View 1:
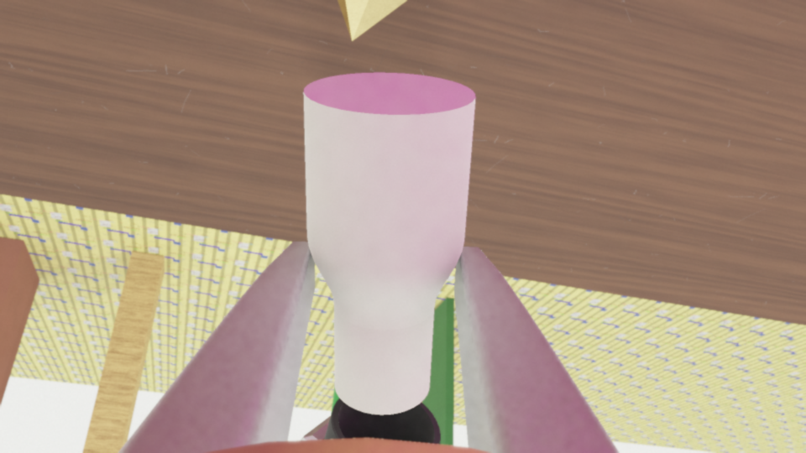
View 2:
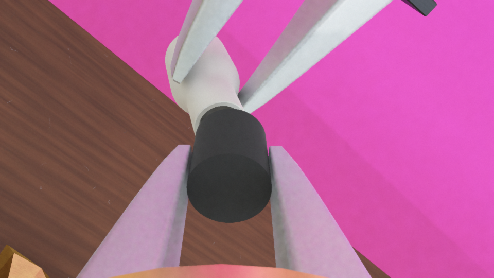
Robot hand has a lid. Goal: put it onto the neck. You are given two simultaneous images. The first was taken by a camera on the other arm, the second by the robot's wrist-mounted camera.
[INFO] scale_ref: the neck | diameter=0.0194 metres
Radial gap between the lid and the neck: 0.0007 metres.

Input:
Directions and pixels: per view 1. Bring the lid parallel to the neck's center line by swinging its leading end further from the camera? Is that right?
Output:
Yes
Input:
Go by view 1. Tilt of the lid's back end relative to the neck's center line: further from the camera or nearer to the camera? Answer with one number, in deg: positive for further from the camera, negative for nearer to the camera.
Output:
5
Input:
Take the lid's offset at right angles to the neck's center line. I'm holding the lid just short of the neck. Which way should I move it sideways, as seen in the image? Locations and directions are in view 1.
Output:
Left.
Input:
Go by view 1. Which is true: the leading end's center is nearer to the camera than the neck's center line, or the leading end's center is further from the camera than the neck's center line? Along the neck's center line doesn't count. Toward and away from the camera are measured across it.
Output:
Nearer
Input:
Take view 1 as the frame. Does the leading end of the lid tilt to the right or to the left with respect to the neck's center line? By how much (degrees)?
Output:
12° right
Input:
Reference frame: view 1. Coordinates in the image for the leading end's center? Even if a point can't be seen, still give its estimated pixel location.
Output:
[386, 423]
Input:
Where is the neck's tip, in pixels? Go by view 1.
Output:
[382, 384]
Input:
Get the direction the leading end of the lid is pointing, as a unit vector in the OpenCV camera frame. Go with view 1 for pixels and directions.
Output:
[0.25, -0.85, -0.47]
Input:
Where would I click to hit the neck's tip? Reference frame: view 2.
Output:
[221, 125]
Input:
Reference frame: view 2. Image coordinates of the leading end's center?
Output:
[230, 140]
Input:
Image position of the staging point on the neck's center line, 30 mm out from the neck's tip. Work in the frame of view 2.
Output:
[240, 177]
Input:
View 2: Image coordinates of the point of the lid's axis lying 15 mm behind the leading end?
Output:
[230, 164]
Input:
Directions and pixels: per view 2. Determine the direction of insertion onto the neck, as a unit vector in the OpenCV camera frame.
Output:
[-0.24, -0.53, 0.81]
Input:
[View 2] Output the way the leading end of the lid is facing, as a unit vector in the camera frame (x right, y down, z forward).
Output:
[-0.02, -0.49, 0.87]
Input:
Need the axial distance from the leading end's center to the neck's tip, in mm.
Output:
9
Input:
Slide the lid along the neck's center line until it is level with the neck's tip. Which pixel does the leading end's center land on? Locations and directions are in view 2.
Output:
[225, 125]
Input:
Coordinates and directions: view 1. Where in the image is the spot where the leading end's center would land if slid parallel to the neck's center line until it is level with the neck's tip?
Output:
[388, 387]
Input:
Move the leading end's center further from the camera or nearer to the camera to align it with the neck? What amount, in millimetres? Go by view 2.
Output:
1 mm nearer
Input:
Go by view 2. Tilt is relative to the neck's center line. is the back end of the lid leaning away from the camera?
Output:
no
